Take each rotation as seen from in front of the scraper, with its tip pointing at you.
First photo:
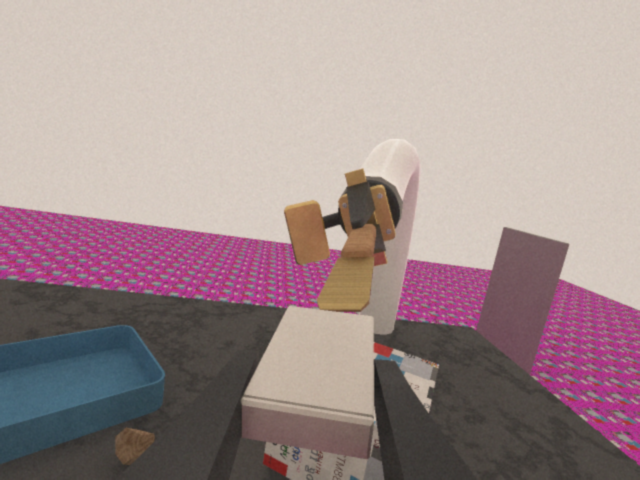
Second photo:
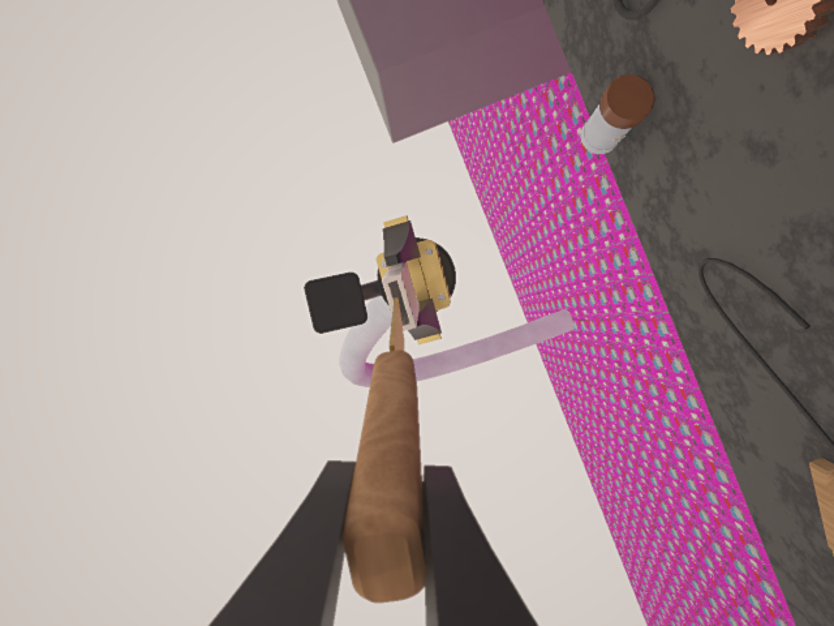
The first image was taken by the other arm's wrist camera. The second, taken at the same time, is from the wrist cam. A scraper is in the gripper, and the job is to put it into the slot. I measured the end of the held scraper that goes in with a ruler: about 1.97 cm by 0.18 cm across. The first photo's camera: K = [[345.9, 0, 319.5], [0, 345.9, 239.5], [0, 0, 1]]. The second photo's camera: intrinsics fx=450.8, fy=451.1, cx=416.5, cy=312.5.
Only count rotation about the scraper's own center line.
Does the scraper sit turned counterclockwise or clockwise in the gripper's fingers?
Clockwise

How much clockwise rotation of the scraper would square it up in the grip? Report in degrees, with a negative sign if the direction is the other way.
-12
